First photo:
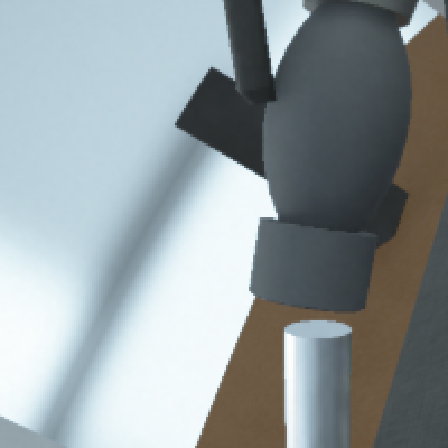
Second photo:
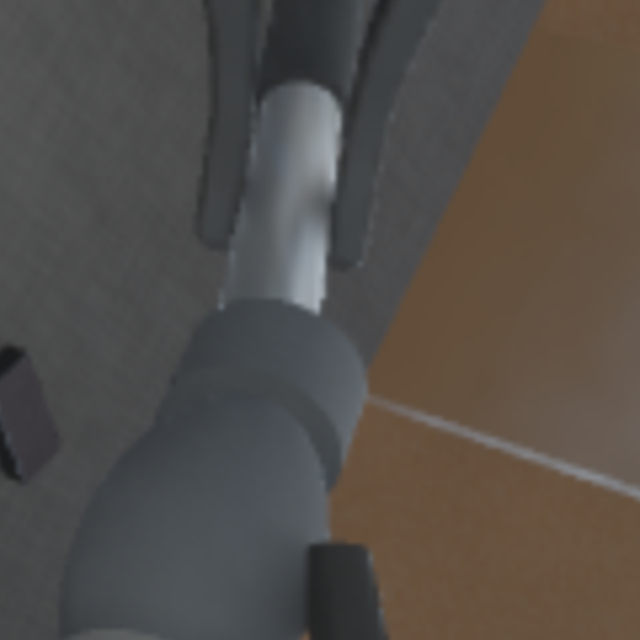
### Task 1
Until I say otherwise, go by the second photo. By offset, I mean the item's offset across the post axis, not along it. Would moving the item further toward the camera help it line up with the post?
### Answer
No

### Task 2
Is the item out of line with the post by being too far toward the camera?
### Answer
Yes

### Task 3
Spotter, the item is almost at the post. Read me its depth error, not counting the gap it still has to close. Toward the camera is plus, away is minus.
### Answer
+9.9 mm

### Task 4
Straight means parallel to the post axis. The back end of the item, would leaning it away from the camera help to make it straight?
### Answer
No

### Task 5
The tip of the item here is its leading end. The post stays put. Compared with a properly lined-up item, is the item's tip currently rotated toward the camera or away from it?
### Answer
The tip is rotated 5° toward the camera.

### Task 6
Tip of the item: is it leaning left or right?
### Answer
Right.

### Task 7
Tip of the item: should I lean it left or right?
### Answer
Left.

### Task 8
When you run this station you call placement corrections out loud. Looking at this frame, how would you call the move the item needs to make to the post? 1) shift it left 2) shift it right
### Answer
1

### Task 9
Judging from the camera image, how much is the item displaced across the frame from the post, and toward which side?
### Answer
1.6 mm toward the right
